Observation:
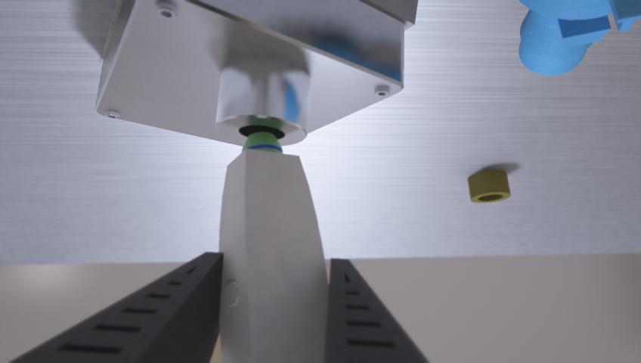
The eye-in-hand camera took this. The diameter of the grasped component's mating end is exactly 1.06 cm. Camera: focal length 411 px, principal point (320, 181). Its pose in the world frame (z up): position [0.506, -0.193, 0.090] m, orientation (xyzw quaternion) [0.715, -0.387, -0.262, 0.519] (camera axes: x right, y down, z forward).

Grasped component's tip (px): (261, 138)
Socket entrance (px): (261, 133)
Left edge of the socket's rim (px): (238, 130)
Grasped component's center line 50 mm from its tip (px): (276, 339)
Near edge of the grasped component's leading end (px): (261, 132)
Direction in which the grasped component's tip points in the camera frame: [-0.12, -0.95, 0.30]
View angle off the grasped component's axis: 65.5°
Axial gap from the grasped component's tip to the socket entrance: 0.8 mm
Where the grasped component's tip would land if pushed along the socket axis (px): (261, 134)
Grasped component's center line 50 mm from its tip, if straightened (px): (244, 338)

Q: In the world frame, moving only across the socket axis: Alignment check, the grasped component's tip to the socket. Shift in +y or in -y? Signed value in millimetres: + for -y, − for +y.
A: -0.5

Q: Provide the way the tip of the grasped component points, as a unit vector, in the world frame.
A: [-0.04, 0.08, -1.00]

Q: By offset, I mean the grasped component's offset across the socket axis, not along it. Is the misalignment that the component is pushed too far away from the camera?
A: Yes

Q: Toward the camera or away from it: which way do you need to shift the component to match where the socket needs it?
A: Toward

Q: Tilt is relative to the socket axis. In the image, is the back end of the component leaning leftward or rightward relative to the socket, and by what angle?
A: Rightward, 8.5°

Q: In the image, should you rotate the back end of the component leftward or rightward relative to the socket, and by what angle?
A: Leftward, 8.5°

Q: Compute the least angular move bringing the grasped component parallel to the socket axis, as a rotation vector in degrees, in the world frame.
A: [-5, -10, -1]

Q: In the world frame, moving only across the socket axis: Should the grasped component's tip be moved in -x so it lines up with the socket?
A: No

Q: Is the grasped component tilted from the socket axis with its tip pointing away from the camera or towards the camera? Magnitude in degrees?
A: Away, 7.2°

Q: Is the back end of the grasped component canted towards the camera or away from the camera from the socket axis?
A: Towards
